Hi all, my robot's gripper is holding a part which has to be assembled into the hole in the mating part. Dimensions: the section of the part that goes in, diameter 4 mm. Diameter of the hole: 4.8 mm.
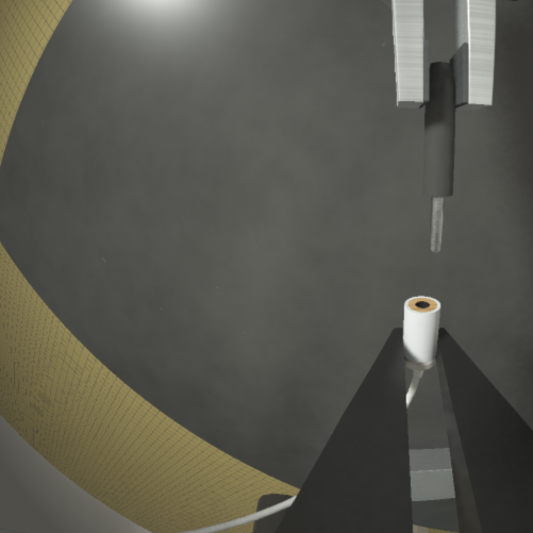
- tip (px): [435, 250]
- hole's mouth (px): [422, 304]
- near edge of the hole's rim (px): [422, 308]
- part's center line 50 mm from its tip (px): [440, 87]
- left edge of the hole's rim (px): [415, 304]
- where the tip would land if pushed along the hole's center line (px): [432, 296]
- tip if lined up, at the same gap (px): [425, 257]
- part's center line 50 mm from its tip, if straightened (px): [439, 86]
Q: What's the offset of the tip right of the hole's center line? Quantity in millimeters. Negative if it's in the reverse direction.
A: 3.0
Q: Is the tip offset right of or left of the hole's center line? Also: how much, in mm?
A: right, 3.0 mm
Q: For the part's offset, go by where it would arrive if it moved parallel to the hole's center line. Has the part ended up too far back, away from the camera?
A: Yes
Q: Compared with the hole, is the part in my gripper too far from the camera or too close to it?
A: It's too far from the camera.
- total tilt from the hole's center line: 1°
